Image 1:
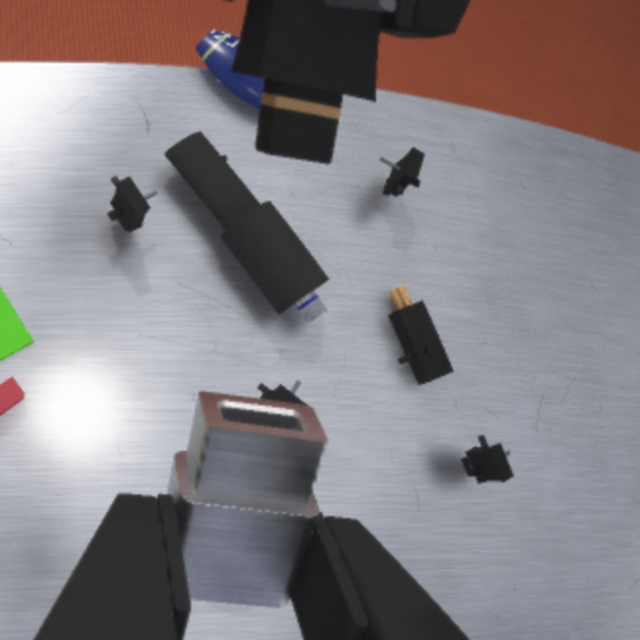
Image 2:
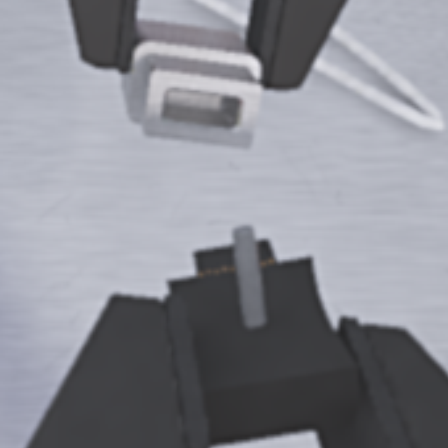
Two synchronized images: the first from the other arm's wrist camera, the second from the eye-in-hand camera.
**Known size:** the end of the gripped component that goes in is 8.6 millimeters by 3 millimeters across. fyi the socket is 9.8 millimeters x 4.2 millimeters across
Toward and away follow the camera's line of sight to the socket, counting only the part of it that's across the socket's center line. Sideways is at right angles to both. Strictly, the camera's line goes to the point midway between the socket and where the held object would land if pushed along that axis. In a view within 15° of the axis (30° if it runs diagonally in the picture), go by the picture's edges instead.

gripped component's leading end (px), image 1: (293, 157)
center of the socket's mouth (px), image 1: (262, 415)
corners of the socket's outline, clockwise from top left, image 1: (220, 401), (297, 412), (305, 429), (224, 418)
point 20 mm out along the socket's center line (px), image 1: (298, 254)
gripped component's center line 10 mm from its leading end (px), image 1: (306, 71)
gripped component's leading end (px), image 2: (232, 255)
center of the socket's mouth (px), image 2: (202, 110)
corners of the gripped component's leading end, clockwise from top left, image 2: (193, 250), (267, 238), (270, 261), (197, 273)
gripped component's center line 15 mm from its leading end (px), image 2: (252, 327)
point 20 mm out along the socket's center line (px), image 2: (225, 163)
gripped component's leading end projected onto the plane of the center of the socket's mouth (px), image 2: (199, 161)
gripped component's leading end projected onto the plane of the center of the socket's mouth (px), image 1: (247, 388)
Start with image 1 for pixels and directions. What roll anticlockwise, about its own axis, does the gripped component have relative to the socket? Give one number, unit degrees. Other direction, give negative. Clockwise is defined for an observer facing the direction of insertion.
18
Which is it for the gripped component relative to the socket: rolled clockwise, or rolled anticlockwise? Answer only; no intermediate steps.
anticlockwise
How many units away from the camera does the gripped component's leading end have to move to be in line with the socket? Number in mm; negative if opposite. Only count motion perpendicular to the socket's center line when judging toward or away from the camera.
-6.7
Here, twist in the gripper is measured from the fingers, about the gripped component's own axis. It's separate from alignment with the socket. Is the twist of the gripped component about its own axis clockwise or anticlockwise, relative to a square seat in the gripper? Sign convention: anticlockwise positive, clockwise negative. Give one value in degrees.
18
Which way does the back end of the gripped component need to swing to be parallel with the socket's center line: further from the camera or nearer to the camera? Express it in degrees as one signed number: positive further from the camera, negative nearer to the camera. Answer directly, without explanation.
-2
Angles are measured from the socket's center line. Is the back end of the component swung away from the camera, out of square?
Yes
